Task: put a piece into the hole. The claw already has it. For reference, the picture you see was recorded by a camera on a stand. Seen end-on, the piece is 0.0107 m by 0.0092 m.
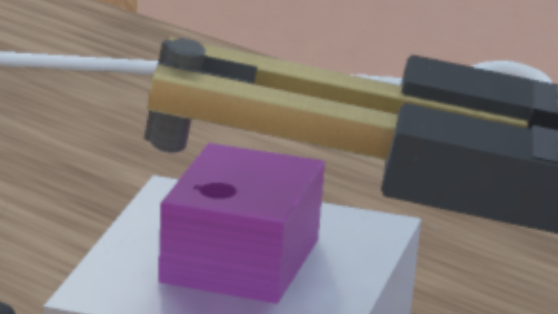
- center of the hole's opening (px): (218, 190)
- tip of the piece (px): (167, 145)
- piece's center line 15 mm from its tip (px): (178, 90)
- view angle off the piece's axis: 64°
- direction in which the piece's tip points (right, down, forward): [-0.12, 0.80, 0.59]
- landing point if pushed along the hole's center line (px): (166, 183)

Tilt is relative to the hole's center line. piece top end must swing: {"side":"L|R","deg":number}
{"side":"L","deg":8}

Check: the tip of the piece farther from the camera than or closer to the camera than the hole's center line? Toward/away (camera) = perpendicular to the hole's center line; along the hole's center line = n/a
farther
